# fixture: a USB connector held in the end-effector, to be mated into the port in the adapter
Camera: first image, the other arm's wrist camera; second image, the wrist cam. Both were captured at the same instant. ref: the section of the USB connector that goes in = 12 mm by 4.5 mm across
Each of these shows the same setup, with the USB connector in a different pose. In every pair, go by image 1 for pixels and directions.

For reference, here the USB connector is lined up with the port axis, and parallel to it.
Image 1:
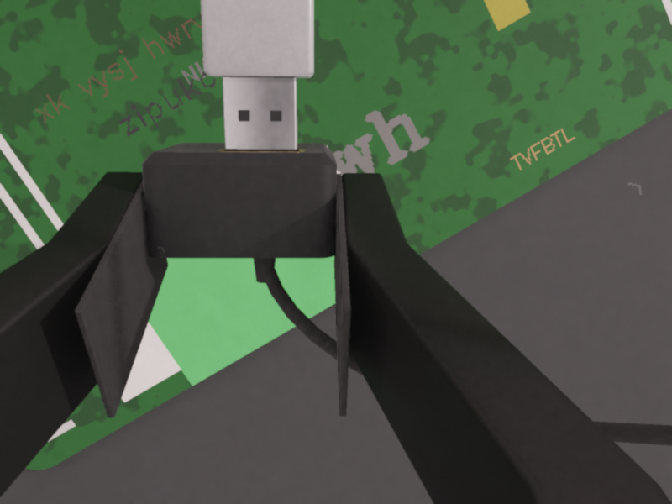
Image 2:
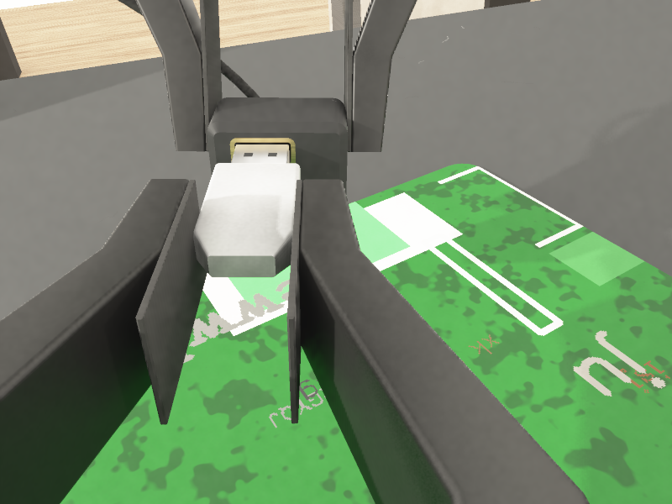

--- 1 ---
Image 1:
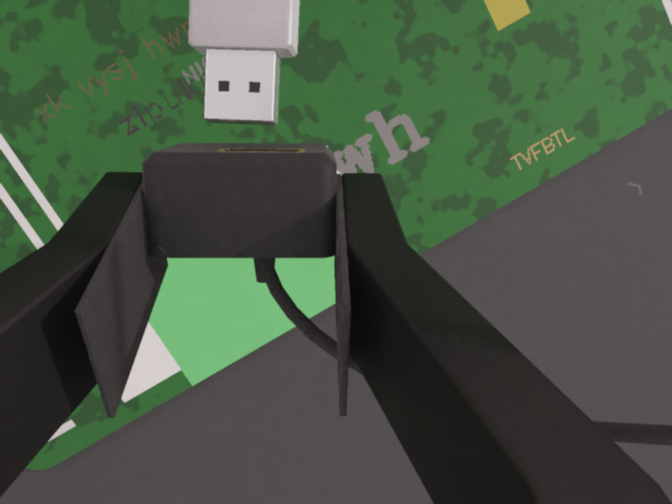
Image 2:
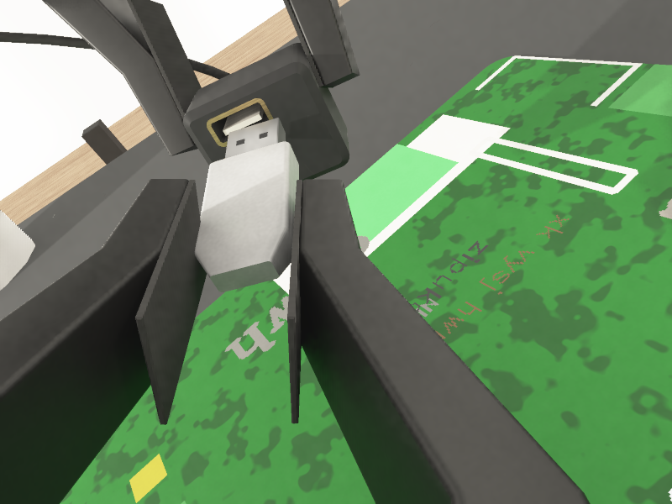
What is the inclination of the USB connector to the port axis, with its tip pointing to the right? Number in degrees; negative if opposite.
-4
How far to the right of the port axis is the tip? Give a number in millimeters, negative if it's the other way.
-3
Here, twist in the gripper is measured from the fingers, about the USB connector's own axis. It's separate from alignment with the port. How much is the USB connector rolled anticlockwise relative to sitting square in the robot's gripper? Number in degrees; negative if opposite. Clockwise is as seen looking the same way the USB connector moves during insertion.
+18
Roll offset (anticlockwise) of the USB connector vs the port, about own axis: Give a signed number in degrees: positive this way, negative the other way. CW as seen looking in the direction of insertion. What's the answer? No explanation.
-7
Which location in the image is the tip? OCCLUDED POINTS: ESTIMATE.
[241, 122]

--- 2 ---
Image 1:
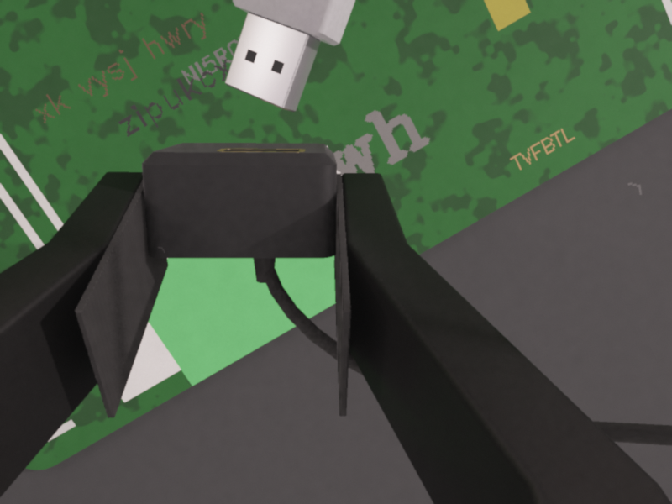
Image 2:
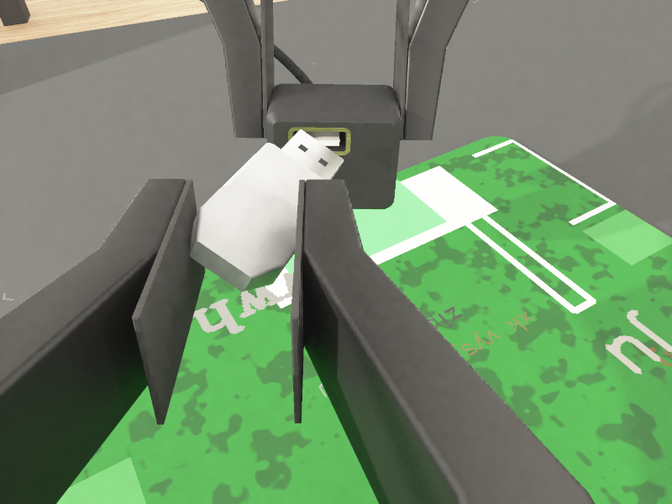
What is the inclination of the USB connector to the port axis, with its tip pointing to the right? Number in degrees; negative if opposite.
-20
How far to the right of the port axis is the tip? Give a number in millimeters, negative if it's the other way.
0
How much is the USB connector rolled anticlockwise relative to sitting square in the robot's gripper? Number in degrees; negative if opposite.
-28
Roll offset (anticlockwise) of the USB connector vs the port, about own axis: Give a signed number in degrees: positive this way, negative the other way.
-27
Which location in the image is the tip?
[259, 98]

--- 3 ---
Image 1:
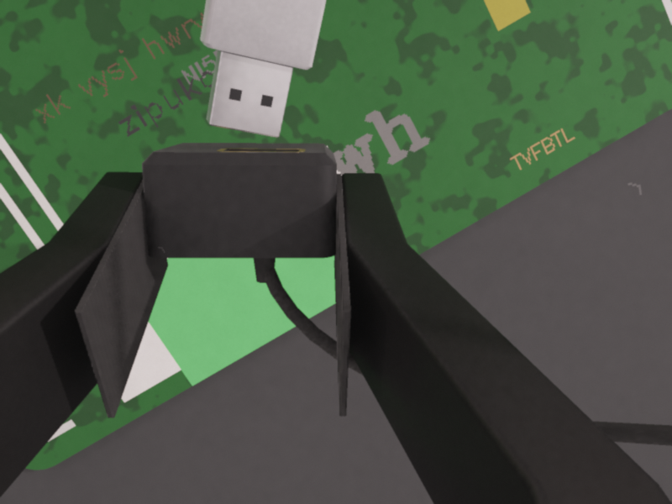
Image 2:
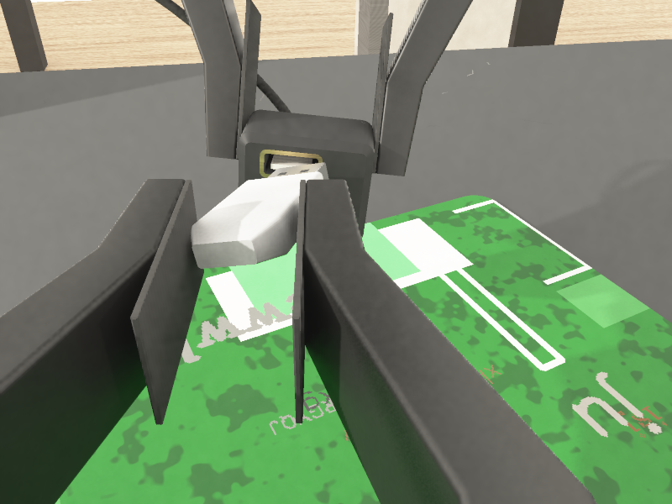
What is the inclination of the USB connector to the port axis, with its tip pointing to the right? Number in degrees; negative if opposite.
-12
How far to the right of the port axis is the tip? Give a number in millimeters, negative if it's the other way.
-3
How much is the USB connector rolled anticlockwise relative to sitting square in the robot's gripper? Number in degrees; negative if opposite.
+12
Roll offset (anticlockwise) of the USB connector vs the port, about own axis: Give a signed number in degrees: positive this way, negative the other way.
+18
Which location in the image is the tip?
[242, 129]

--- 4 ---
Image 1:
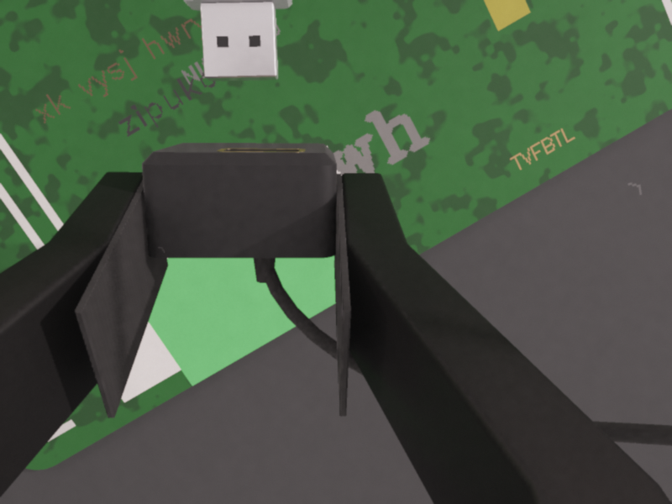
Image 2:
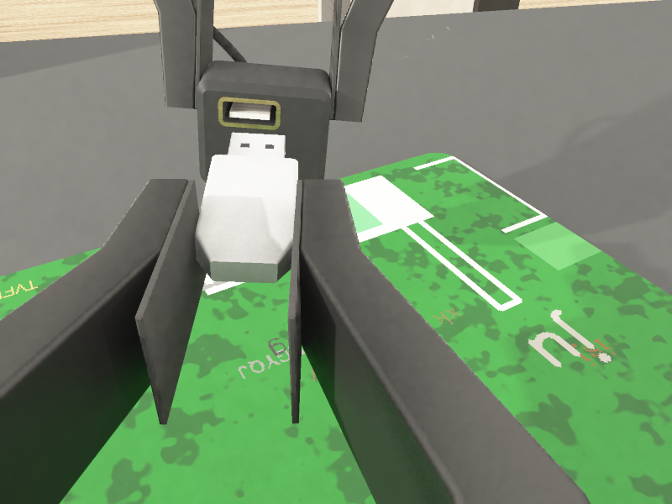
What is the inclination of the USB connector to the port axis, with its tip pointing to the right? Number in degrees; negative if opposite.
+1
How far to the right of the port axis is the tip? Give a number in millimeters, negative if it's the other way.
-3
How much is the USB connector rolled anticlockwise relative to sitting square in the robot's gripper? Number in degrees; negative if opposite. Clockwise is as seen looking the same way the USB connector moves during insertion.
-4
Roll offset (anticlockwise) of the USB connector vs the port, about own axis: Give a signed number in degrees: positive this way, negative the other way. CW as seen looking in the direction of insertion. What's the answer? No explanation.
0
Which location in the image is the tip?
[242, 79]
